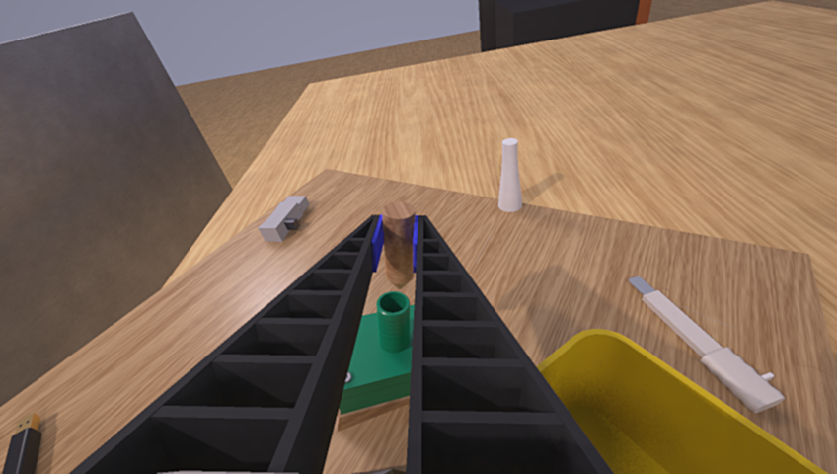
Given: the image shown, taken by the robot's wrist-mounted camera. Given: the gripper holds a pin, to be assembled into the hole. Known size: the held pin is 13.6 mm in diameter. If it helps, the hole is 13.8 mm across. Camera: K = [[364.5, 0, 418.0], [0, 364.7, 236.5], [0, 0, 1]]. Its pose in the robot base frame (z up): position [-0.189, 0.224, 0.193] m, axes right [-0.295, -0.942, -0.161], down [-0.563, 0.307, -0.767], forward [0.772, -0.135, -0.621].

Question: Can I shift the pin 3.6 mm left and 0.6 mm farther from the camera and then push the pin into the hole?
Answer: Yes. It's already straight, so go ahead.
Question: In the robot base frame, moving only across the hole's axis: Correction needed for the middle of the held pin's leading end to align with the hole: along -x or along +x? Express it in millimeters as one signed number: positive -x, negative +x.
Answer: -1.4
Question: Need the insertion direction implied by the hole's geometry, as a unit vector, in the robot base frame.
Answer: [0.00, 0.19, -0.98]
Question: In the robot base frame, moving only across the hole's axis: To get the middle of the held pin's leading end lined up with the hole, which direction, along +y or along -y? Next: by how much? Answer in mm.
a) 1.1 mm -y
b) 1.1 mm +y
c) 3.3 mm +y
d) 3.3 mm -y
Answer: c
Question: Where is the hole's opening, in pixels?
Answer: (393, 302)
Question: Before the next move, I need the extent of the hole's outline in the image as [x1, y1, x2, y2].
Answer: [379, 292, 406, 312]
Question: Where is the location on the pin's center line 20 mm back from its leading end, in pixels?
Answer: (399, 255)
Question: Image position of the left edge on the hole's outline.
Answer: (379, 303)
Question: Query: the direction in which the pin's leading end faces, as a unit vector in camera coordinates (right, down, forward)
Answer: [-0.02, 0.81, 0.59]
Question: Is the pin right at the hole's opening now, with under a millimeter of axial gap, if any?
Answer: no
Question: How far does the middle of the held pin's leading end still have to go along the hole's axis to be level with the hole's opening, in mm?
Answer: 11.0 mm
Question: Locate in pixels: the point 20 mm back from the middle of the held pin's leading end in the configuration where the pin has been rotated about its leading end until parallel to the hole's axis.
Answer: (399, 255)
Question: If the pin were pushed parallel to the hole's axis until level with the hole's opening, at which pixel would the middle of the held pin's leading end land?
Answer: (400, 303)
